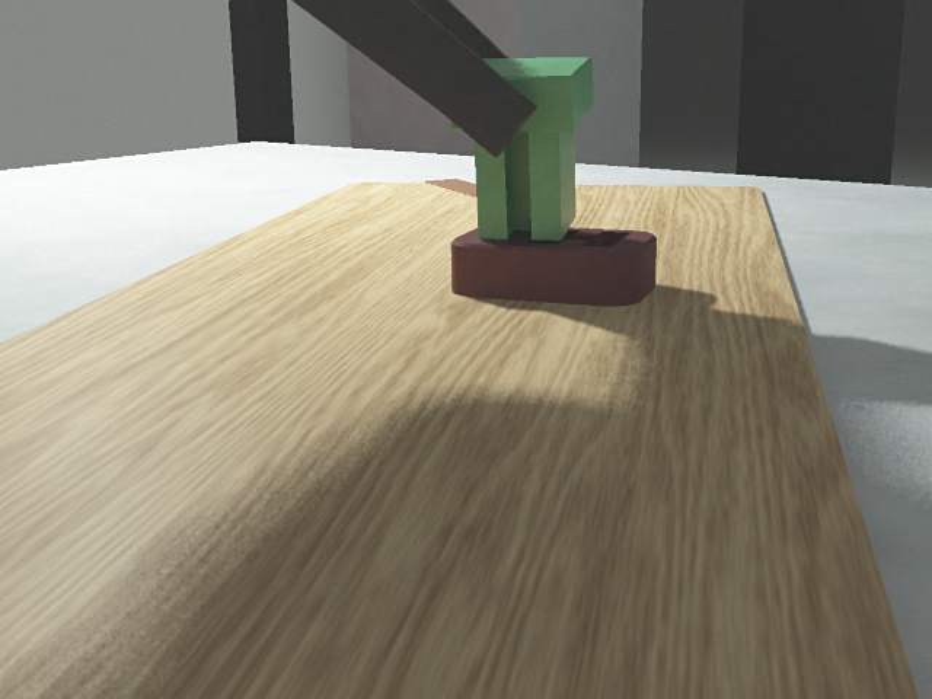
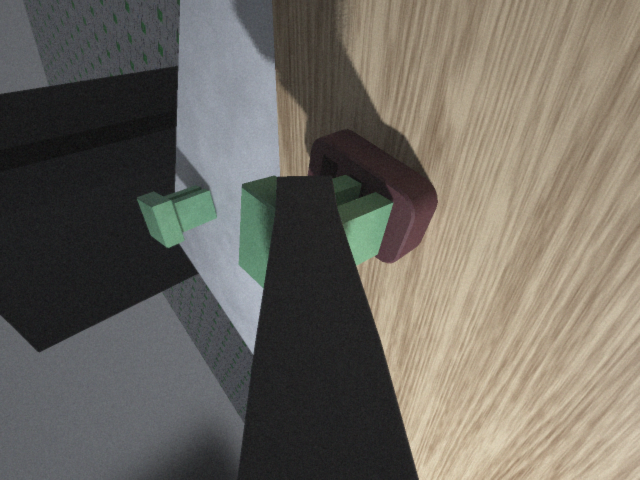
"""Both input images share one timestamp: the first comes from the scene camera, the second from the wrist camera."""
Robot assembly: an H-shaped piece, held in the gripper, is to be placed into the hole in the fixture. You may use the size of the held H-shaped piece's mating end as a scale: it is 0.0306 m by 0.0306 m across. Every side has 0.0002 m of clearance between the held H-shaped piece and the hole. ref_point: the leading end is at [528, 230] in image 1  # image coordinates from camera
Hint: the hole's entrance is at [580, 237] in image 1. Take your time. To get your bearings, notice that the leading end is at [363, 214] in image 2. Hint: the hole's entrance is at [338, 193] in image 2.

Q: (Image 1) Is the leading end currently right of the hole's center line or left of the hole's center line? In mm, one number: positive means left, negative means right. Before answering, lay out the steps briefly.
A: Leading end at [528, 230], hole at [580, 237]
Gap along the axis ≈ 1.9 mm
Pushed straight in, it lands at [528, 235]
Its miss has a component of 51.7 px left
Scale that way ≈ 2.71 px/mm
Offset = 51.7 / 2.71 = 19.1 mm
Answer: 19.1
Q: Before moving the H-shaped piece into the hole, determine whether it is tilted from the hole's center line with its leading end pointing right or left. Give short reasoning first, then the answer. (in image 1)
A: Leading end at [528, 230]
50 mm back along its center line: [524, 95]
If it were straight, that would be at [528, 93]
The difference has a component of 3.9 px left
At about 2.79 px/mm, that's 3.9 / 2.79 = 1.4 mm
Its back end leans asin(1.4 / 50) = 2° that way, so its leading end points right
Answer: right
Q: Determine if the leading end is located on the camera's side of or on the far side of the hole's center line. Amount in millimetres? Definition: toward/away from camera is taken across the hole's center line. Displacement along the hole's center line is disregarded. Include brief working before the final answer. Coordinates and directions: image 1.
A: Image 1: leading end at [528, 230], hole at [580, 237]
Image 2: leading end at [363, 214], hole at [338, 193]
Let g be the gap along the axis, d the offset away from image 1's camera, and s the offset to the right in image 1
s ≈ -19.1 mm
In image 1 it looks 2.7 mm out along the axis: 0.98 g + 0.17 d = 2.7
In image 2 it looks 14.8 mm across the axis (down is positive): 0.83 d - 0.55 s = 14.8
Solving: g = 1.9 mm, d = 5.2 mm
Answer: far side, 5.2 mm
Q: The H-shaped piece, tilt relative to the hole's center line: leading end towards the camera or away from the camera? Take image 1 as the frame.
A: away
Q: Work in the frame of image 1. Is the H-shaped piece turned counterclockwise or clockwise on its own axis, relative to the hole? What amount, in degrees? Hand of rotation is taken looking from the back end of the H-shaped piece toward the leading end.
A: counterclockwise, 6°
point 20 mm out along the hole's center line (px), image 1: [580, 183]
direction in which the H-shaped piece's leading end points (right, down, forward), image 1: [0.05, 0.92, 0.38]
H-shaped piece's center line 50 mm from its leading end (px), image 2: [287, 245]
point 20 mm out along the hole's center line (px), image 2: [310, 206]
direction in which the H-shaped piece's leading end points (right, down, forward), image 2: [0.72, -0.31, 0.63]
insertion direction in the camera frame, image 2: [0.73, -0.40, 0.55]
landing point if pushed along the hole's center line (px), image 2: [365, 212]
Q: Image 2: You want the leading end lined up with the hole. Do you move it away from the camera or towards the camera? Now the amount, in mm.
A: away, 12.4 mm
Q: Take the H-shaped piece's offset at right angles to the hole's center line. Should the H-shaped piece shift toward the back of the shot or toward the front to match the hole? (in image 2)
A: Toward the back
